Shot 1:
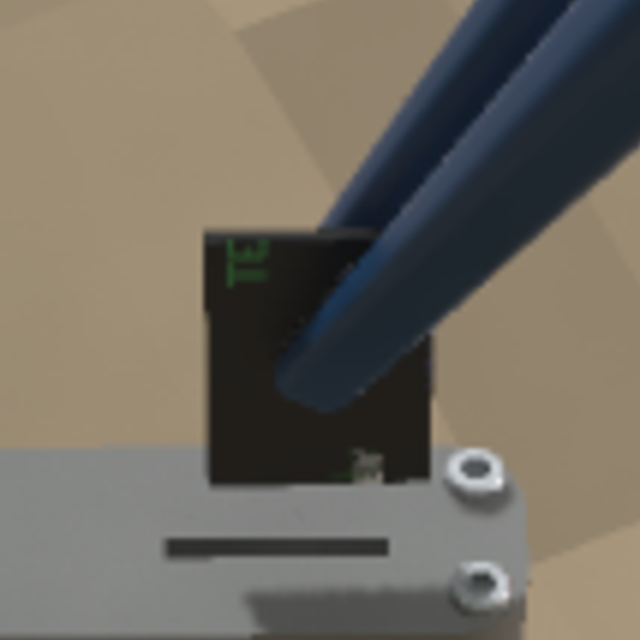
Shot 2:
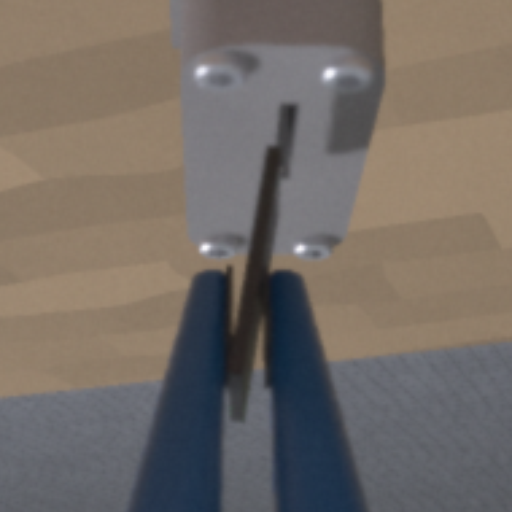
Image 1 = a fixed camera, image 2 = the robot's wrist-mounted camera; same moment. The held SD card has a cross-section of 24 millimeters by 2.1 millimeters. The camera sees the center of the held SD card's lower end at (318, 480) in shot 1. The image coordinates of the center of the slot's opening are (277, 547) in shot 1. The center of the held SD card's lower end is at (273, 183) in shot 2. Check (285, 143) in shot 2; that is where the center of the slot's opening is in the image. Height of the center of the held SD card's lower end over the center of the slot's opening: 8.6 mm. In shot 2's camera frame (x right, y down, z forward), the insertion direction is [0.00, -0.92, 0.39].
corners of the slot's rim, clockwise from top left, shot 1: (165, 538), (388, 537), (389, 556), (164, 557)
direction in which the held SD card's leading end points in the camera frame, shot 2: [0.16, -0.91, 0.38]
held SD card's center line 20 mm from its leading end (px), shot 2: (250, 314)
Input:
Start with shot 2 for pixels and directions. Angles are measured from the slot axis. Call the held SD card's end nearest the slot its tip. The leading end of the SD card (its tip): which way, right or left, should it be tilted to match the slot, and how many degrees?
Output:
Left, 9°
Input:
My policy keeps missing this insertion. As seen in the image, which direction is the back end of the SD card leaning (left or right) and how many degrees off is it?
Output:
Left, 9 degrees
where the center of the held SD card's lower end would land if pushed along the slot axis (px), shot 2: (272, 129)
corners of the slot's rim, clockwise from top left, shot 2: (280, 103), (300, 103), (289, 179), (272, 179)
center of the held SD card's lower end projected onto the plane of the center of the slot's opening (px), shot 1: (317, 533)
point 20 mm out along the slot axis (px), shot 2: (286, 269)
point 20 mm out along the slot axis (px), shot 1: (277, 421)
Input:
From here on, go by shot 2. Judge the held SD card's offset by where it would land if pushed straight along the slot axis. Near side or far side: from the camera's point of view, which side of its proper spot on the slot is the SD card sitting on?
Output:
Near side
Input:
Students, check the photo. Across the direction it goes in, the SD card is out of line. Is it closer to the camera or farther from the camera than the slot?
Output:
Closer
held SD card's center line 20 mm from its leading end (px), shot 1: (319, 329)
